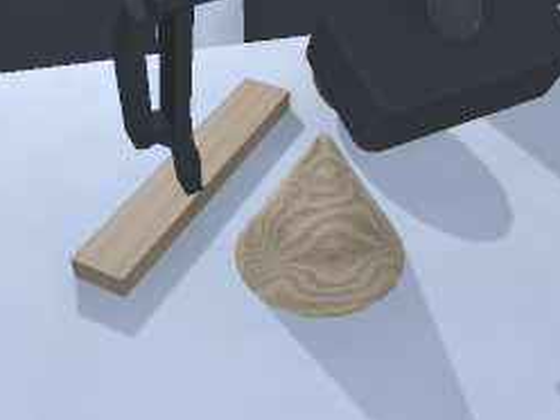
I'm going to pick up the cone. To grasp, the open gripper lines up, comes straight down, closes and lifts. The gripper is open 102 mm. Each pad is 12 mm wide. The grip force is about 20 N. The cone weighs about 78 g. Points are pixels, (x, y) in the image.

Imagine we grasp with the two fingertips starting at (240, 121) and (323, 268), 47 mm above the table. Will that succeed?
No
